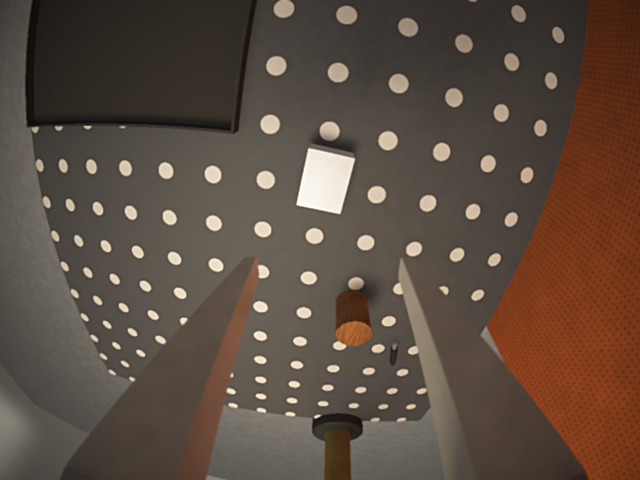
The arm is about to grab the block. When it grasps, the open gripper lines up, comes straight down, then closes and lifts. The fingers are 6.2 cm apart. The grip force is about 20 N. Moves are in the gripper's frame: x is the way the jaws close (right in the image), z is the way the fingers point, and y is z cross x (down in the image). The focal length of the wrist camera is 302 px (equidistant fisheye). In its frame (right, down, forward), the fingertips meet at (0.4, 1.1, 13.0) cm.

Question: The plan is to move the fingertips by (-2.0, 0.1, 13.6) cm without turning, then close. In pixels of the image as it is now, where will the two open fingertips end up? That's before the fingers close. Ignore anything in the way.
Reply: (269, 176) and (342, 175)

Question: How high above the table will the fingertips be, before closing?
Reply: 0.7 cm

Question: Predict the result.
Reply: A finger hits the block on the way in.

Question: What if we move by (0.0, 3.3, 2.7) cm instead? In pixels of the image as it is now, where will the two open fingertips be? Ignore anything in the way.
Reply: (274, 287) and (382, 288)

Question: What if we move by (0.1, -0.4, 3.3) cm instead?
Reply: (272, 224) and (389, 224)

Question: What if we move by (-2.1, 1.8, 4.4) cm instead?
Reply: (242, 250) and (345, 251)

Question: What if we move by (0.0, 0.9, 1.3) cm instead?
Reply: (265, 266) and (391, 266)

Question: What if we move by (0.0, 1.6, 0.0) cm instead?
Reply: (261, 294) and (394, 295)

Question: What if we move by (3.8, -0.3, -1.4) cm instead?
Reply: (347, 280) and (490, 277)

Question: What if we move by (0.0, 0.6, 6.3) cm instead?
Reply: (279, 217) and (378, 217)

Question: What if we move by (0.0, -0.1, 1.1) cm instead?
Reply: (262, 250) and (395, 251)
